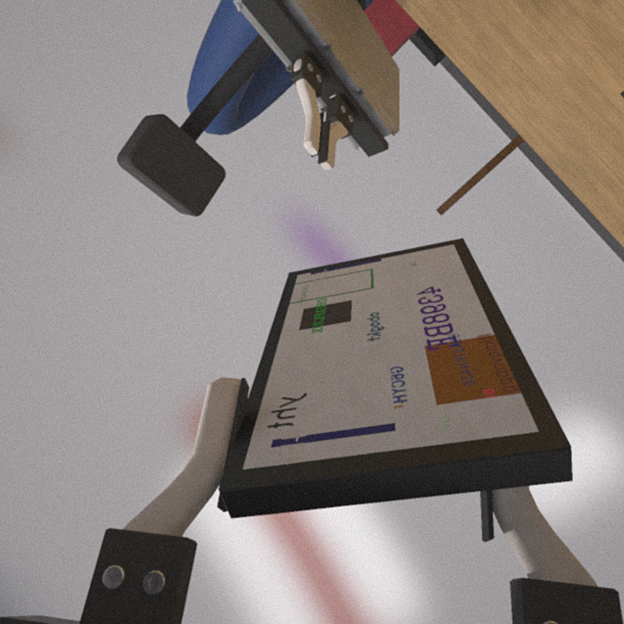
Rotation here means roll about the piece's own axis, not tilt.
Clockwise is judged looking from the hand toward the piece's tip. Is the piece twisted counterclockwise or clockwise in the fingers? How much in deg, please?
Counterclockwise, 15°
